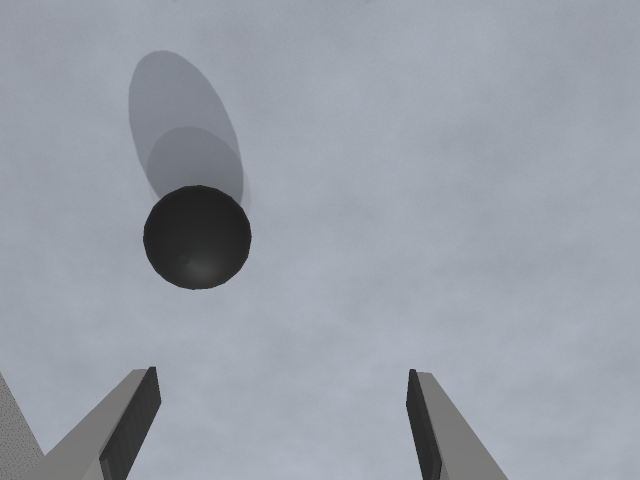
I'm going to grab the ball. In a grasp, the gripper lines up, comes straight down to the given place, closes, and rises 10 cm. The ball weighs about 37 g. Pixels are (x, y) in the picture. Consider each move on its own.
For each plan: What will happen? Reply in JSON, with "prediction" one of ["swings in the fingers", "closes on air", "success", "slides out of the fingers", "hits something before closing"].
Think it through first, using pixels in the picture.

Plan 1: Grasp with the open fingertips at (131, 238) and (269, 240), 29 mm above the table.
Way in: clear.
The fingers overlap it by 20 mm from their tips.
Width at the pads: 47 mm
Once gripped, the pads press on it about 10° from head-on.
Weight: about 37 g
Center of mass: (199, 237), 1 mm horizontally from the middle of where it's gripped
The pads can hold that.
Answer: {"prediction": "success"}

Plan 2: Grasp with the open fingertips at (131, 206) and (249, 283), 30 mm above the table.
Way in: clear.
The fingers overlap it by 19 mm from their tips.
Width at the pads: 47 mm
Once gripped, the pads press on it about 10° from head-on.
Weight: about 37 g
Center of mass: (199, 237), 3 mm horizontally from the middle of where it's gripped
The pads can hold that.
Answer: {"prediction": "success"}
